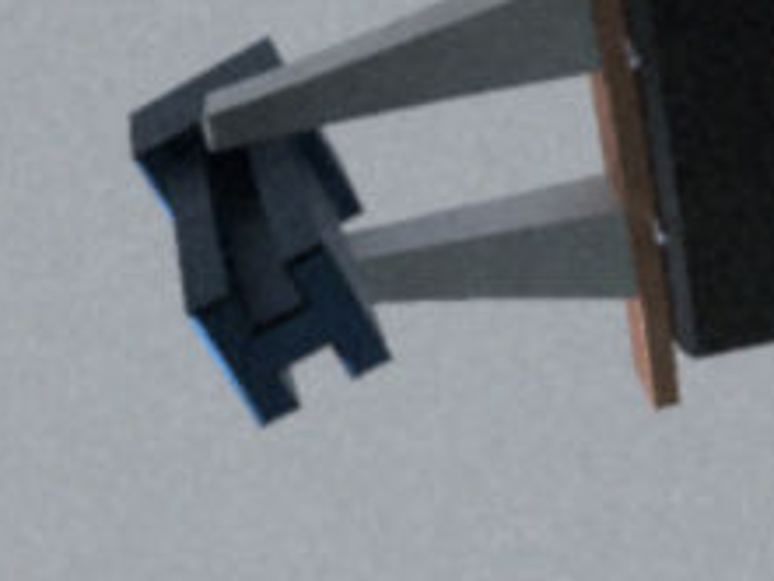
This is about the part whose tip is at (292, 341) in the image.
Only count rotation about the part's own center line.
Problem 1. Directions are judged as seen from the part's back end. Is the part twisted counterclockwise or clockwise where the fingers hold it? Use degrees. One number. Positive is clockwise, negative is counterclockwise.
+14.6
